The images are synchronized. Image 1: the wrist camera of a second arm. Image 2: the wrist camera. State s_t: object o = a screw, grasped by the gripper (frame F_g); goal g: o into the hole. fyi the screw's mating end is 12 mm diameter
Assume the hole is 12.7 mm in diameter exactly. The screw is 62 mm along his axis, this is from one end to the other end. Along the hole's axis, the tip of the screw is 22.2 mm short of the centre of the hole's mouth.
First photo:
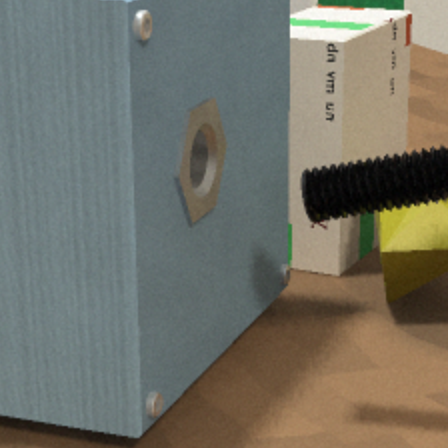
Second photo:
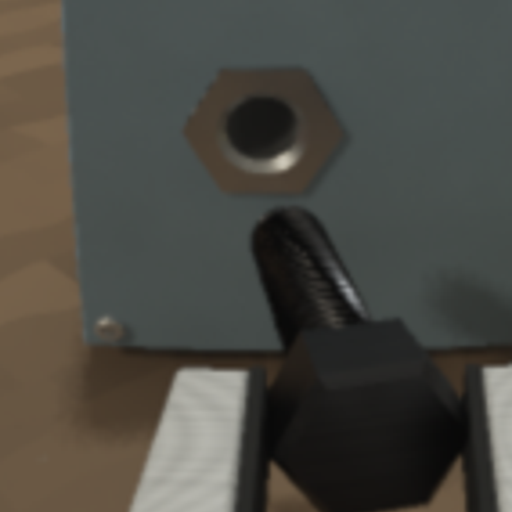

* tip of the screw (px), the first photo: (308, 196)
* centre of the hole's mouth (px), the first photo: (203, 160)
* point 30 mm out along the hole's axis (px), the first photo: (339, 172)
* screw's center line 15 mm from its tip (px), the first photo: (378, 184)
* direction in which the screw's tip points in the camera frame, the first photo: [-0.93, 0.13, 0.34]
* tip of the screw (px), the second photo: (287, 239)
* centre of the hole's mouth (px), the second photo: (262, 133)
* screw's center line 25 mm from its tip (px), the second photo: (314, 304)
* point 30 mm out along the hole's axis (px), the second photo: (264, 229)
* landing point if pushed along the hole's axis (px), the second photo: (283, 168)
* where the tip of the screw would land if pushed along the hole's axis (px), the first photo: (210, 187)
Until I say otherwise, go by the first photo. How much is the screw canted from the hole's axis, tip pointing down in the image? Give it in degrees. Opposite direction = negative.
+14
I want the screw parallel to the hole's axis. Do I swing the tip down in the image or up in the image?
up
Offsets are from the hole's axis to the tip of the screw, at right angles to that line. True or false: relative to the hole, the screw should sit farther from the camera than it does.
False
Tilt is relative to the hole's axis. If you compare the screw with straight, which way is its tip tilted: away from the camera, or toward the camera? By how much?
Toward the camera, 2 degrees
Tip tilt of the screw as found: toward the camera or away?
As found, the tip is tilted 2° toward the camera.
